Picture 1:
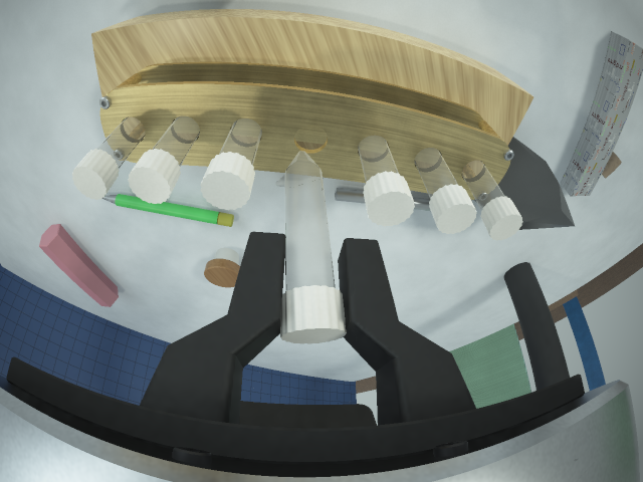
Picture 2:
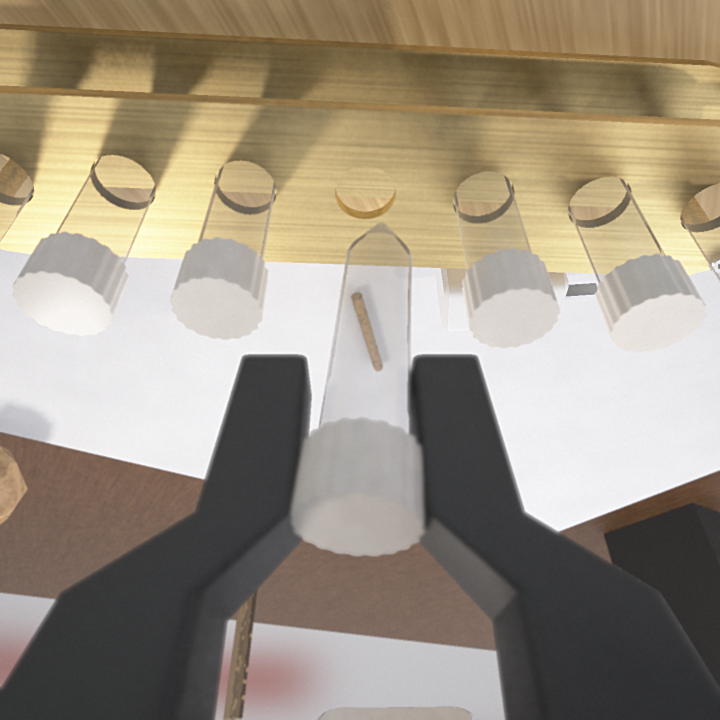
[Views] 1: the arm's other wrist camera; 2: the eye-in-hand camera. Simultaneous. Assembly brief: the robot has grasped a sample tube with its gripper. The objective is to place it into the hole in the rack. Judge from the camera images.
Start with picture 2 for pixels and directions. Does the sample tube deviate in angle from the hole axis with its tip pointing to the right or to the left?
right

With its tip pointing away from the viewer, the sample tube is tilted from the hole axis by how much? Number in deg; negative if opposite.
6
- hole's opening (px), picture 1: (310, 139)
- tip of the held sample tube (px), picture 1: (302, 153)
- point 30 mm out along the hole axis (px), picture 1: (310, 191)
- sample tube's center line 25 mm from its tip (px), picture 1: (305, 210)
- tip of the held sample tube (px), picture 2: (381, 229)
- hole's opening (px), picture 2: (365, 193)
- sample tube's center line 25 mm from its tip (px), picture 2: (374, 314)
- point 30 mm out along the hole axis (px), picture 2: (366, 299)
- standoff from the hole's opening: 11.0 mm
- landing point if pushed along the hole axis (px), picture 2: (380, 195)
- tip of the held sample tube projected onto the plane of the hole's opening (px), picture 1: (303, 138)

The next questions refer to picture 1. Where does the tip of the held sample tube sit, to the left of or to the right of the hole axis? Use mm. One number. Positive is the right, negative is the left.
-2.9

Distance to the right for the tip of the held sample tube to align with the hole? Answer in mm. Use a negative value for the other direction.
2.9
